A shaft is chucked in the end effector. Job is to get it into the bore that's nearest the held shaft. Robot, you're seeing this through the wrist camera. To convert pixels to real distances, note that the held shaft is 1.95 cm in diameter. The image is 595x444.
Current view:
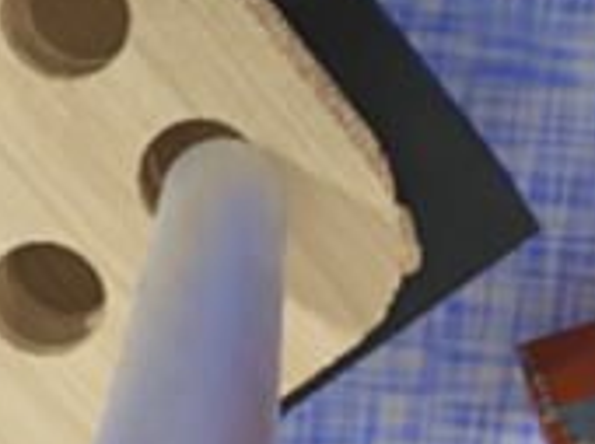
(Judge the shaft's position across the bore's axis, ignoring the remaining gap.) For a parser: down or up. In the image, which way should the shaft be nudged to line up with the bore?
up
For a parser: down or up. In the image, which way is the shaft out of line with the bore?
down
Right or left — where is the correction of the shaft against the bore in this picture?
Left
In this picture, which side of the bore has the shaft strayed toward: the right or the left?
It has strayed toward the right.
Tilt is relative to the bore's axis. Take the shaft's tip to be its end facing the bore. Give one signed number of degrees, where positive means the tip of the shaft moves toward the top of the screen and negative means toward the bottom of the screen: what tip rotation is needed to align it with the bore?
-8
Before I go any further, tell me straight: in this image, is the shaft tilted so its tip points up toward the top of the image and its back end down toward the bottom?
Yes
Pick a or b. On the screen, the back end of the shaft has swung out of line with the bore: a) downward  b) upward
a
